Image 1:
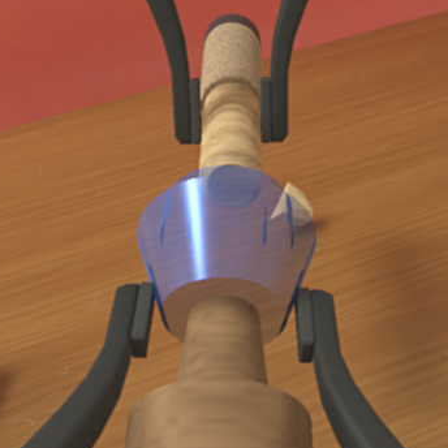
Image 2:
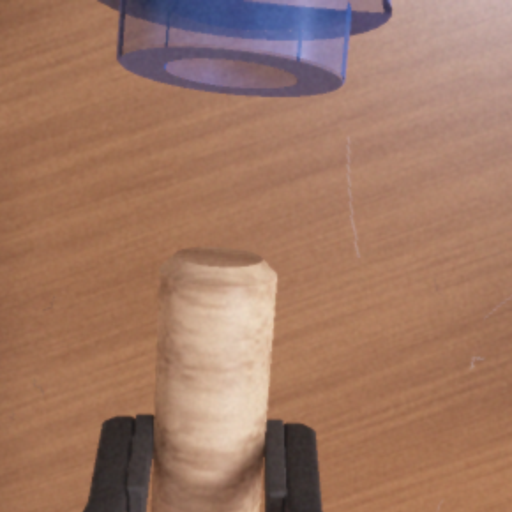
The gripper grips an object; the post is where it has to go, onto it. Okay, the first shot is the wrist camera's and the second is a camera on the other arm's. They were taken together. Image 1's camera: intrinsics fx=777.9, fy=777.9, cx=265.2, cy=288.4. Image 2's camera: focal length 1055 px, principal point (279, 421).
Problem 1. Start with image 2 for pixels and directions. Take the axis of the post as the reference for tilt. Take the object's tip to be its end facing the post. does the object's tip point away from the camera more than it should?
no
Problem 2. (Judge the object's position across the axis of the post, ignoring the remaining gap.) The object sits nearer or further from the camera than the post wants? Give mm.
Nearer, 7 mm.
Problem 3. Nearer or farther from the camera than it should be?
nearer
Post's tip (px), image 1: (231, 185)
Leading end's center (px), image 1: (228, 211)
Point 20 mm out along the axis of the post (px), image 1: (230, 231)
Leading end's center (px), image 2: (231, 74)
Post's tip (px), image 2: (219, 256)
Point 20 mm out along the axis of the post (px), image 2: (227, 96)
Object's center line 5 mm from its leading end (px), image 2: (234, 29)
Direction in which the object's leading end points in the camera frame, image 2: [-0.09, 0.99, 0.12]
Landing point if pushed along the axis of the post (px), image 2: (220, 269)
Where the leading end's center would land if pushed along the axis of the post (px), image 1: (229, 159)
